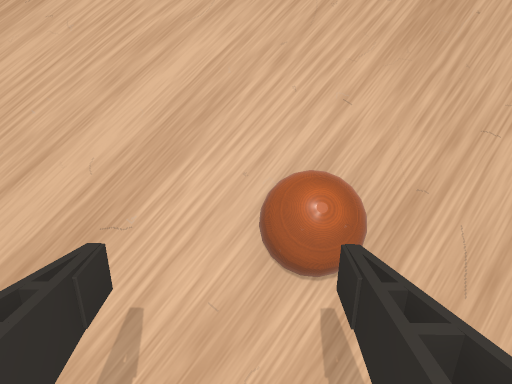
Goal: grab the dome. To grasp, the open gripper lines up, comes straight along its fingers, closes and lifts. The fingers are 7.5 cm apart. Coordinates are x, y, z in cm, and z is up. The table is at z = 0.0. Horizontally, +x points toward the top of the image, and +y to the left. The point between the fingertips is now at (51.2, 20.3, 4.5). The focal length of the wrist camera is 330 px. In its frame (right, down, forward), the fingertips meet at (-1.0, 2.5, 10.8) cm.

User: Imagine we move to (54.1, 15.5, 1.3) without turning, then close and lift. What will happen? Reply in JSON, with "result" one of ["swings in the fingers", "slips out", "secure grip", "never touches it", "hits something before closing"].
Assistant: {"result": "secure grip"}
